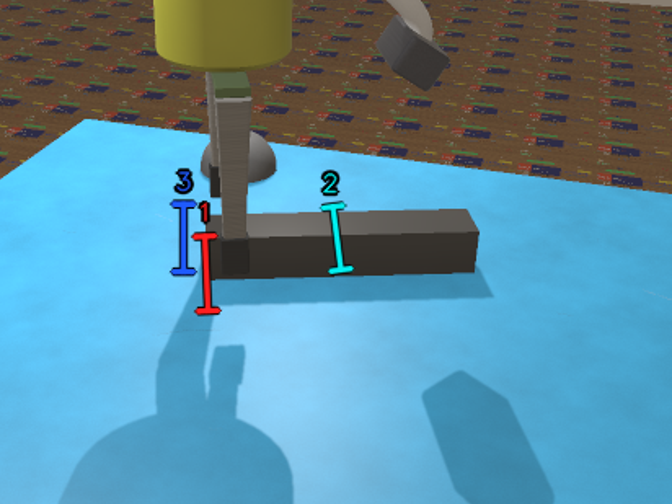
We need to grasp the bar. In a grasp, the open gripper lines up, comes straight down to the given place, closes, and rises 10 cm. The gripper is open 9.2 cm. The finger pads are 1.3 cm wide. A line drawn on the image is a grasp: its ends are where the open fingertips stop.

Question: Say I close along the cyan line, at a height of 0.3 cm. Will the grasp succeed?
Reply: No
